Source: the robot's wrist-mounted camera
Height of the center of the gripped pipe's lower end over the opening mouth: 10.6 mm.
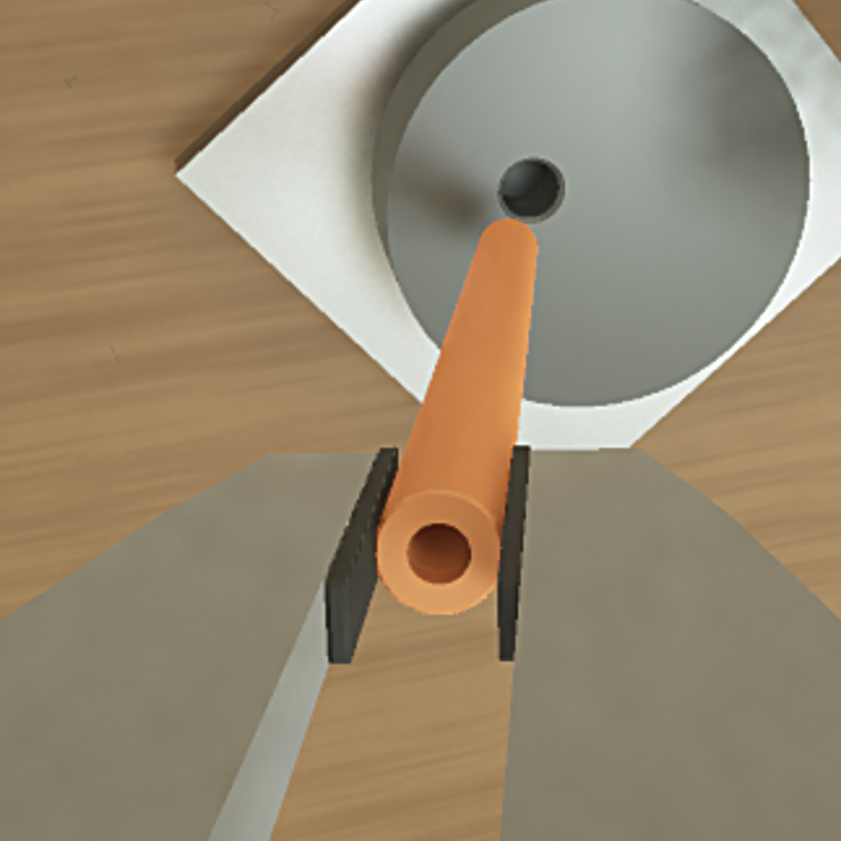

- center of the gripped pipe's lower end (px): [508, 248]
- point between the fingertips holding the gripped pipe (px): [456, 477]
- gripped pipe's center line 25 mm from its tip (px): [501, 279]
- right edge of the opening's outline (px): [560, 188]
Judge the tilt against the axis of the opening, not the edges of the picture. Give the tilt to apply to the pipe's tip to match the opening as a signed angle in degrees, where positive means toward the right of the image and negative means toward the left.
-14°
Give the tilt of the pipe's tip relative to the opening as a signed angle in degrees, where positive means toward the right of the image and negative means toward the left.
+14°
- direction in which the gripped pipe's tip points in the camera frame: [0.00, -0.17, 0.98]
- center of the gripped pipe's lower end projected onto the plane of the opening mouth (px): [492, 224]
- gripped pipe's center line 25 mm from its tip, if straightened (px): [549, 312]
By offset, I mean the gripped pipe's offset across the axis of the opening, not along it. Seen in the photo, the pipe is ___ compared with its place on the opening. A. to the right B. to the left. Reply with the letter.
B
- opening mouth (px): [531, 191]
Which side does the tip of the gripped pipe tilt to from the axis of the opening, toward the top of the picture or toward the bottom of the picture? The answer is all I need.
down
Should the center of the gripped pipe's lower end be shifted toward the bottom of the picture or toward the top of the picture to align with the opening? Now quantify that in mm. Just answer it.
4.9 mm up
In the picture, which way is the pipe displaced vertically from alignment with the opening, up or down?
Down
